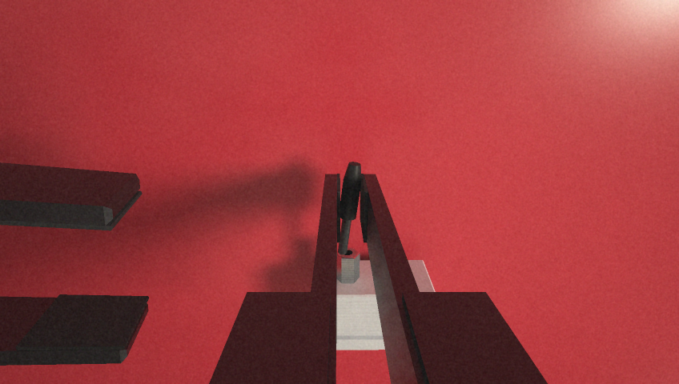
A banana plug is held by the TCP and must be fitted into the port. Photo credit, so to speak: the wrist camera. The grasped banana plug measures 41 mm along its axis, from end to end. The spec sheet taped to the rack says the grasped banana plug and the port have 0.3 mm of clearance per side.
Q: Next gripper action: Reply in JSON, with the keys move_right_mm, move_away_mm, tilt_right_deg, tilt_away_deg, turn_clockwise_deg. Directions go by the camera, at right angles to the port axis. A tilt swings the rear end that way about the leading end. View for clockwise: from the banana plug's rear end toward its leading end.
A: {"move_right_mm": 2.3, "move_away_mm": 2.5, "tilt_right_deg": -7, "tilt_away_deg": 1, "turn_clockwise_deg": 0}
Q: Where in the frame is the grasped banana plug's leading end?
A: [342, 253]
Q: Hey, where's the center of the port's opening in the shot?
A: [347, 252]
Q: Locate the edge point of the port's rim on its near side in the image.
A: [347, 255]
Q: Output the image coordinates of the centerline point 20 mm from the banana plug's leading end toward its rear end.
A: [347, 212]
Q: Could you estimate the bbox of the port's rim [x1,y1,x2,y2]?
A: [342, 249, 352, 255]
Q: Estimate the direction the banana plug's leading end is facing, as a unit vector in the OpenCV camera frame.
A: [-0.11, 0.91, 0.39]
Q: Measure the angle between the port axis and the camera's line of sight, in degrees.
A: 58.3 degrees
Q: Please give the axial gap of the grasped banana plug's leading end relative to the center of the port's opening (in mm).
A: 1.3 mm
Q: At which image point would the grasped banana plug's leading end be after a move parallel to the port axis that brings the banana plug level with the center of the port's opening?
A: [342, 255]
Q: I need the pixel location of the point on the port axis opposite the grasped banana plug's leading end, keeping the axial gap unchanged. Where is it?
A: [347, 250]
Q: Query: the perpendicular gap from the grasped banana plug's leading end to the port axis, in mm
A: 3.4 mm
